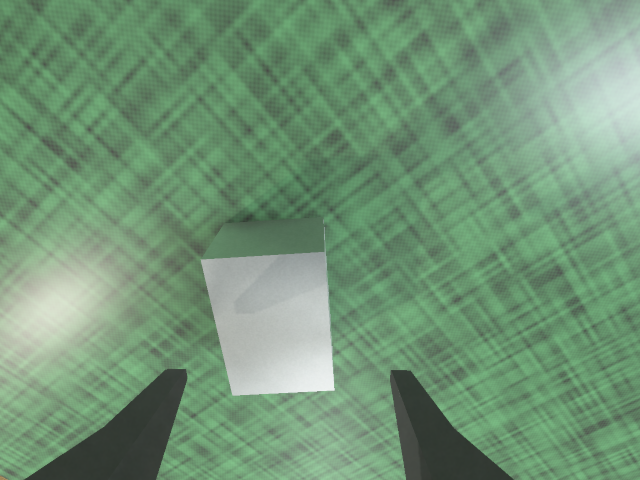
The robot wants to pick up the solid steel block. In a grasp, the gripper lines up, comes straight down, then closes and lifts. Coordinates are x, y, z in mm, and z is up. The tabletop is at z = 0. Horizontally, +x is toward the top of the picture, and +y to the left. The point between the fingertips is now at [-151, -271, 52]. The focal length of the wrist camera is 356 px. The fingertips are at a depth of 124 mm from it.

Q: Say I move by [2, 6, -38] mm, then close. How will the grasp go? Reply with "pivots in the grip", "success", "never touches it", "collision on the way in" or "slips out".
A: success

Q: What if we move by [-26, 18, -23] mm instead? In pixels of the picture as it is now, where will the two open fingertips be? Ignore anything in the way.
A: [172, 378] and [334, 379]

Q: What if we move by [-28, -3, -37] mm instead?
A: [228, 358] and [377, 359]

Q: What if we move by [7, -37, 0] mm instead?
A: [292, 358] and [500, 359]

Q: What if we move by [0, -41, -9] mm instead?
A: [304, 353] and [494, 354]

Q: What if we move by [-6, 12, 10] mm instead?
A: [141, 410] and [357, 411]

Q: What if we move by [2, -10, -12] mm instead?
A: [223, 345] and [412, 346]

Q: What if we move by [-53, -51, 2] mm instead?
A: [332, 474] and [507, 475]
